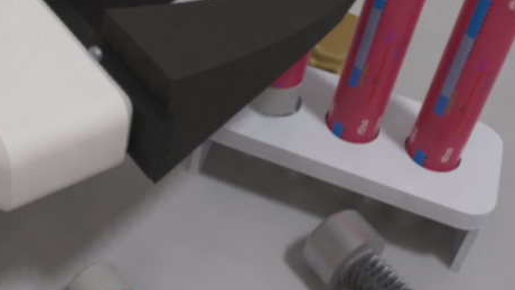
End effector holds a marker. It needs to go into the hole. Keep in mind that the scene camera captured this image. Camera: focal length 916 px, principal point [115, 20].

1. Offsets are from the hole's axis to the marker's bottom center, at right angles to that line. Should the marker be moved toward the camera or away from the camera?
away from the camera
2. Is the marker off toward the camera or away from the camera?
toward the camera
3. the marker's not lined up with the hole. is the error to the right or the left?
to the left
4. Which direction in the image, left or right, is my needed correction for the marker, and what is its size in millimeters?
Right, 1.3 mm
